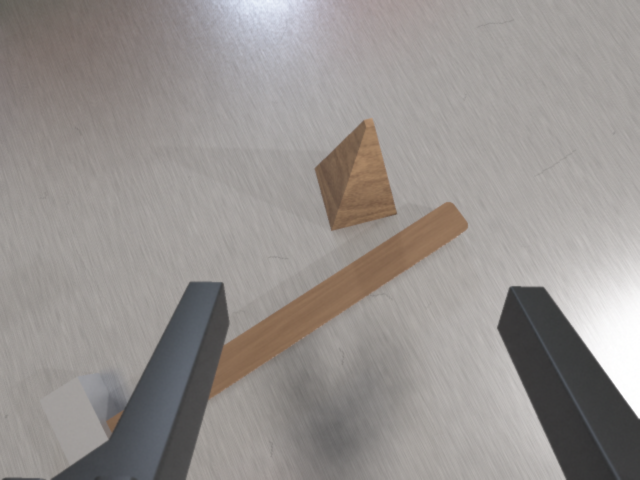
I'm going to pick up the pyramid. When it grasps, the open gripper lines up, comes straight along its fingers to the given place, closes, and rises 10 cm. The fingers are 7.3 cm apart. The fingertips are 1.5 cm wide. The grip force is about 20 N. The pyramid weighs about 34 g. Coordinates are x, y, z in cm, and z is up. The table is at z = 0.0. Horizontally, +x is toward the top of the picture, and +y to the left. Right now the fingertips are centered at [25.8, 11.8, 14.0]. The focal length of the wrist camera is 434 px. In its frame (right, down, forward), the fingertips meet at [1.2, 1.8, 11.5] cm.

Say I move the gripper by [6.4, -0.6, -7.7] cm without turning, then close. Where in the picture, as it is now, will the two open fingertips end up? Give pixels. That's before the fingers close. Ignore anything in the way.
[282, 179] and [438, 180]

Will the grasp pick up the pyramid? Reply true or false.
false

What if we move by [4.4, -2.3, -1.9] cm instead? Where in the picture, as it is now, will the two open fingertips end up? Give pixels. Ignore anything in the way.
[314, 173] and [536, 175]

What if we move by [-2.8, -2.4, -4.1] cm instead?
[318, 394] and [531, 398]

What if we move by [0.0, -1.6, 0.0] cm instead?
[285, 304] and [561, 308]

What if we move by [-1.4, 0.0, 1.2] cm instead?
[212, 359] and [528, 364]

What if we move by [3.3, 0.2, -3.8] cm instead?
[247, 221] and [446, 224]

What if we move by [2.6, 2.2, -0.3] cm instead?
[156, 214] and [412, 217]

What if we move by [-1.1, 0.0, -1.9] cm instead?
[239, 346] and [481, 350]

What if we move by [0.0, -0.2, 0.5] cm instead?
[231, 302] and [520, 307]
